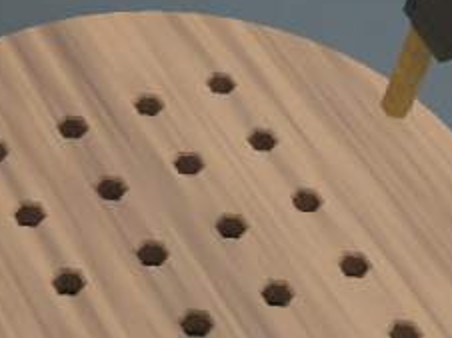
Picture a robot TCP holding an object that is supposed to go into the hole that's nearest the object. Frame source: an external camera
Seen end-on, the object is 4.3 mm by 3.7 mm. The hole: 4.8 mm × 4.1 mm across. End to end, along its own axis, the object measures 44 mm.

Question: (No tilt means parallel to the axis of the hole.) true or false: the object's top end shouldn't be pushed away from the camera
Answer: false
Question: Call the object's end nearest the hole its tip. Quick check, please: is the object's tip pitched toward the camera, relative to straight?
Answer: No
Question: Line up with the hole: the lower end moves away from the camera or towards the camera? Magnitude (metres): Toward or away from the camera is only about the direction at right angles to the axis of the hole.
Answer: 0.0001 m away
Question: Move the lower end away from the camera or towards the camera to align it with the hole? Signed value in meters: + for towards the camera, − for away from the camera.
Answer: -0.0001
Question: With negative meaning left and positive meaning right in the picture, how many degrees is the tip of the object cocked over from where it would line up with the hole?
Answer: -5°
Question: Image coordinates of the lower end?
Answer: (394, 108)
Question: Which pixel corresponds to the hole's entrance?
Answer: (354, 264)
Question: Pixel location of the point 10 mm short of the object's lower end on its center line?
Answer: (414, 60)
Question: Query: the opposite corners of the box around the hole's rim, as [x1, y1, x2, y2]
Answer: [339, 253, 368, 275]
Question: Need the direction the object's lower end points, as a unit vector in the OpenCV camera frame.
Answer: [-0.20, 0.59, 0.78]
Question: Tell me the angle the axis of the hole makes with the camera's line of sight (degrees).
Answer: 41
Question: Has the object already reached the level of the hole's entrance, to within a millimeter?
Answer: no
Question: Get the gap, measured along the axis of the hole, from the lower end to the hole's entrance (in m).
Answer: 0.0337
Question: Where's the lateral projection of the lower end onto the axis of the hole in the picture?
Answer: (394, 107)
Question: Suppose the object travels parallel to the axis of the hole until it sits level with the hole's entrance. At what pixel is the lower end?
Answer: (354, 265)
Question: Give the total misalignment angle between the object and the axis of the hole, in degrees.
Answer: 7
